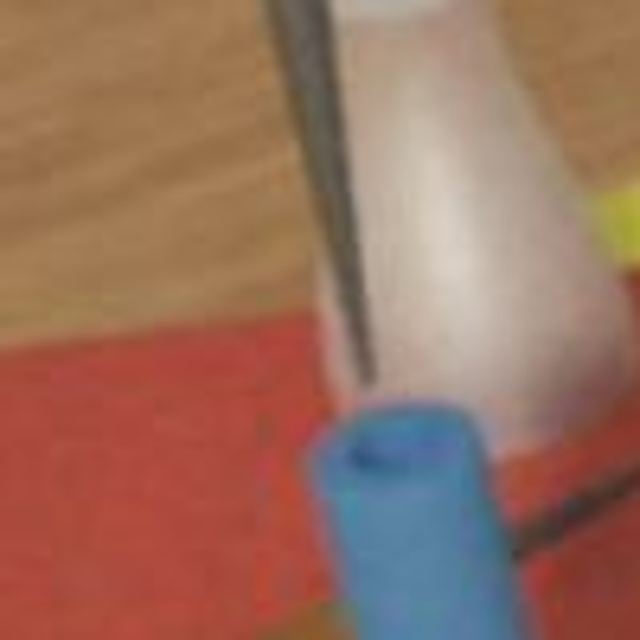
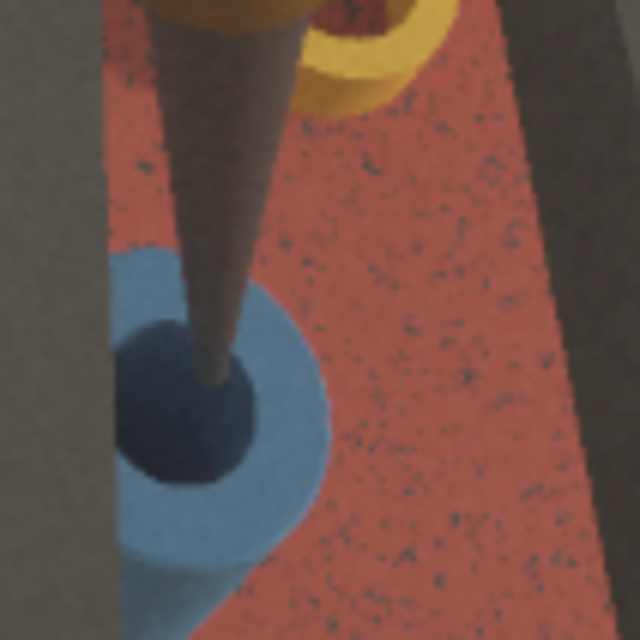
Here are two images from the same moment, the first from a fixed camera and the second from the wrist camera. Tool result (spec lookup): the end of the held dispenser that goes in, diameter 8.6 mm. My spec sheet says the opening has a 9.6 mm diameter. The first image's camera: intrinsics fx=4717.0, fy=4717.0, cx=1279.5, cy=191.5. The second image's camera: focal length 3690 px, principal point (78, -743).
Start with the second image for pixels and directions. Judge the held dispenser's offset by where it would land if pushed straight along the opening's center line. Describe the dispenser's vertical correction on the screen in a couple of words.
Move it up
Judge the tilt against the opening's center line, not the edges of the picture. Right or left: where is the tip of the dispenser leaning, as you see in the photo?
right
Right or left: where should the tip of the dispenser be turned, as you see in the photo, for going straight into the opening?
left
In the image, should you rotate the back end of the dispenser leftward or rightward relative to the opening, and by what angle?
Rightward, 17.8°
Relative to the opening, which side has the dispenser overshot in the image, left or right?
Left
